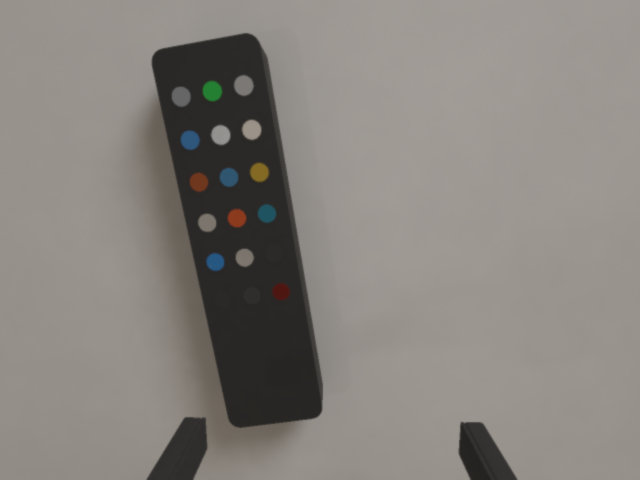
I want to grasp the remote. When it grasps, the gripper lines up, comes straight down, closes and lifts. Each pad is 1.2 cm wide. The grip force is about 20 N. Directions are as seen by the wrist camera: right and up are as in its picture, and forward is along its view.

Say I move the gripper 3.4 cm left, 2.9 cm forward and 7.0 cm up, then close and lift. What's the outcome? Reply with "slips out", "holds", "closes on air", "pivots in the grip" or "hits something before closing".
holds
